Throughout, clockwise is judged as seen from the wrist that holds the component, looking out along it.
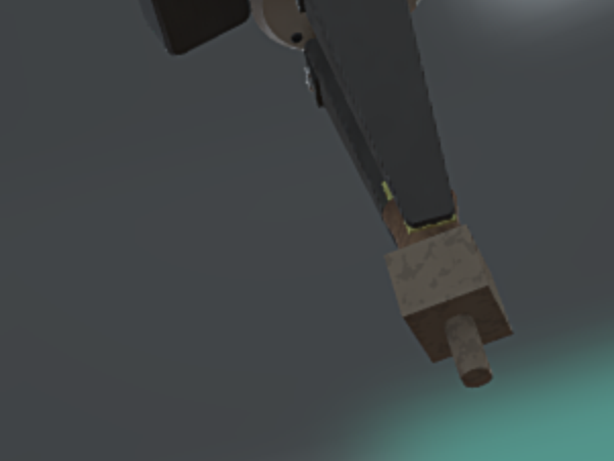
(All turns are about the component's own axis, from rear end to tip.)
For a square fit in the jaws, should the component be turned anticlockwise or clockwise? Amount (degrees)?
Anticlockwise, 13°
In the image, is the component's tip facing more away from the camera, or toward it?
Toward
